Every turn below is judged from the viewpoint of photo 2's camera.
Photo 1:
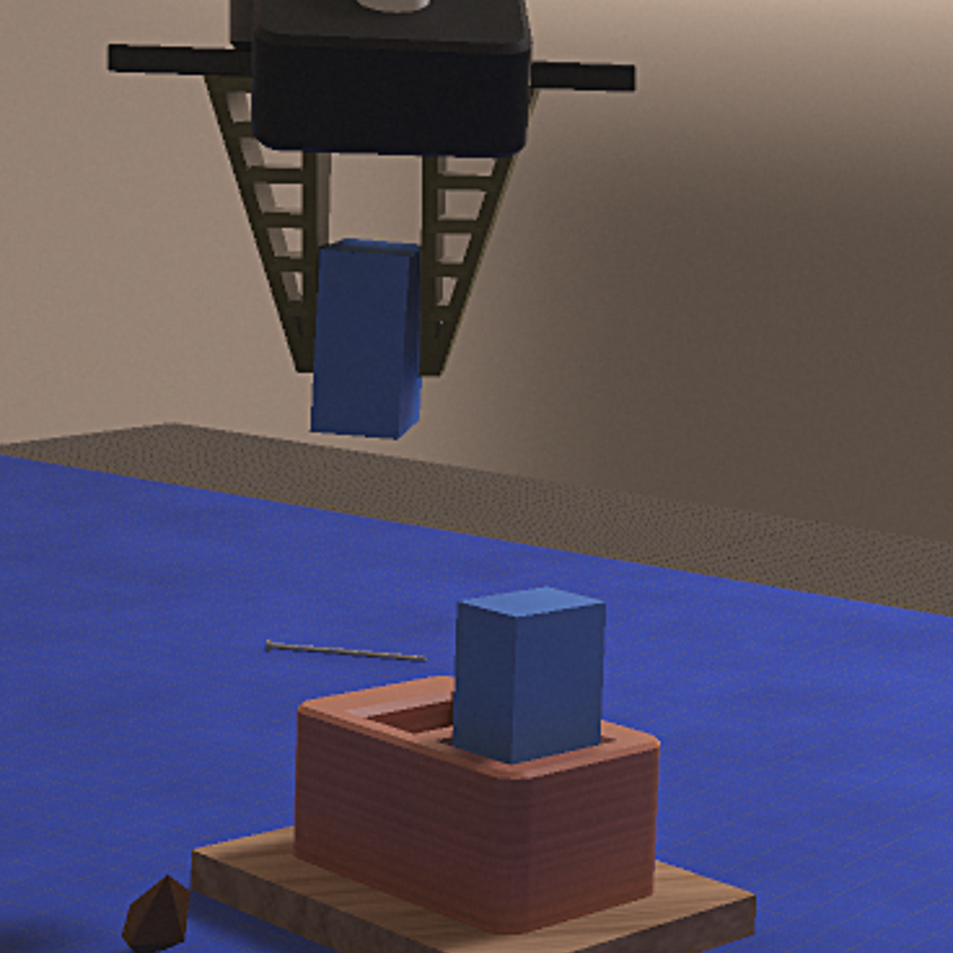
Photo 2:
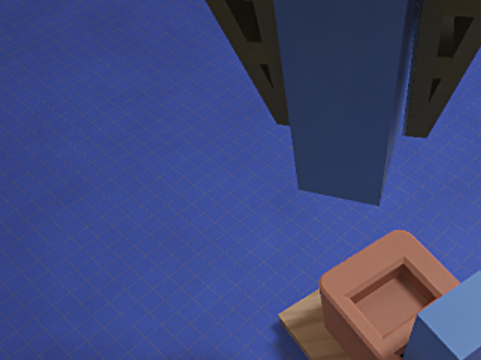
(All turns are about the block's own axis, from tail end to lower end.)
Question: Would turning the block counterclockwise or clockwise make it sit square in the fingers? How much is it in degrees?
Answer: counterclockwise, 5 degrees
